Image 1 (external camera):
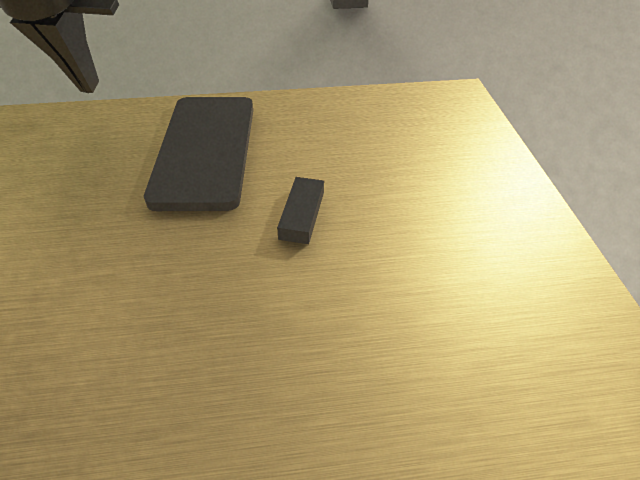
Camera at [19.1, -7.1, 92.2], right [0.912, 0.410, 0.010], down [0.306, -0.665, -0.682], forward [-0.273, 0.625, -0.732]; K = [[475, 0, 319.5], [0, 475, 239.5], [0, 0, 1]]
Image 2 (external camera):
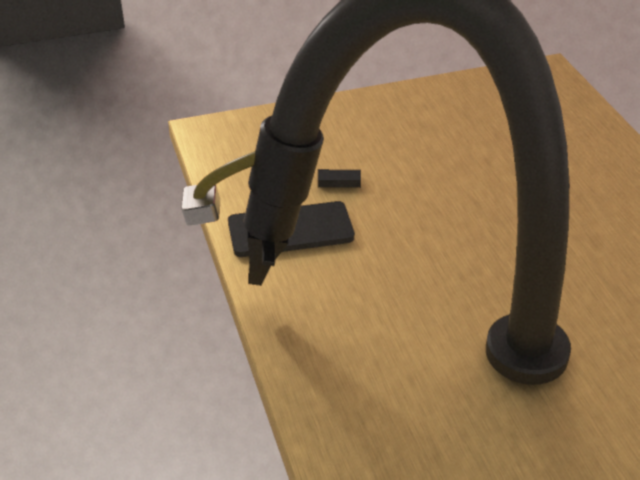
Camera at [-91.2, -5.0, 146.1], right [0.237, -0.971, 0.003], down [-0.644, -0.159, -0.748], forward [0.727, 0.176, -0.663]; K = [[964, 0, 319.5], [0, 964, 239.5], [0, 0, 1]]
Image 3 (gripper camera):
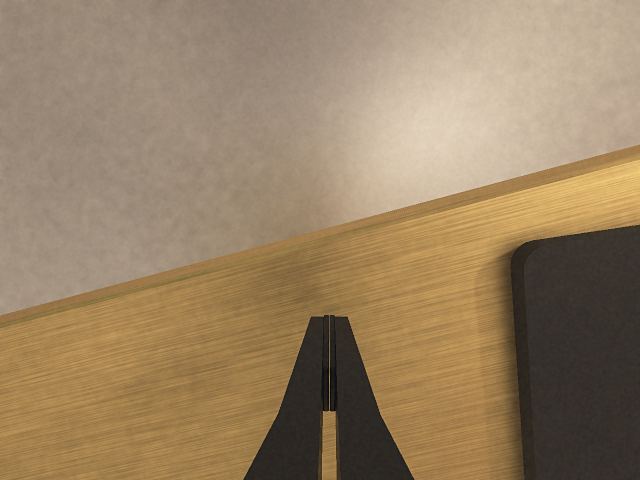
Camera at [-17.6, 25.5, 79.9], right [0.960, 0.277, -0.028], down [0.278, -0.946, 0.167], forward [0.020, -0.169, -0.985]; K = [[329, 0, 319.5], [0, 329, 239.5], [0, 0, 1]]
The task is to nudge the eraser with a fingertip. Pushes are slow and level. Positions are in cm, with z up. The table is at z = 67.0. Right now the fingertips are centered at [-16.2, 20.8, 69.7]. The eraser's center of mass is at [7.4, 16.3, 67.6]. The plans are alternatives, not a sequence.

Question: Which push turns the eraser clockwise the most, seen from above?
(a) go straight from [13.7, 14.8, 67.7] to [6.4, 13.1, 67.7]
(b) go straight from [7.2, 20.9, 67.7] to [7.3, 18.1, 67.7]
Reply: (a)

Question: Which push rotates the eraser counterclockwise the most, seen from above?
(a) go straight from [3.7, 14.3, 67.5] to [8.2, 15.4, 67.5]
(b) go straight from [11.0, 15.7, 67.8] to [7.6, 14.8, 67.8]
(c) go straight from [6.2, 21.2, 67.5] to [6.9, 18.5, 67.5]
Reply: (a)

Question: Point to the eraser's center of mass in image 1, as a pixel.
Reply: [302, 208]

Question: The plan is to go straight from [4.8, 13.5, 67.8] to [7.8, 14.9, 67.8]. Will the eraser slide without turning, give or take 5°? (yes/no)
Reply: no

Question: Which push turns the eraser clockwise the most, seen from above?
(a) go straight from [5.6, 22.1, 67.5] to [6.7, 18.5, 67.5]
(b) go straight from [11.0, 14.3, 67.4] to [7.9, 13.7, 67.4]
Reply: (b)

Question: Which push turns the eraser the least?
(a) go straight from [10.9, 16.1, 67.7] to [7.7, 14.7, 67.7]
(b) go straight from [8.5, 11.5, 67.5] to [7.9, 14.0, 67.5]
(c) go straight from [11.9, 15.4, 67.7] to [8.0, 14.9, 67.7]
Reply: (b)
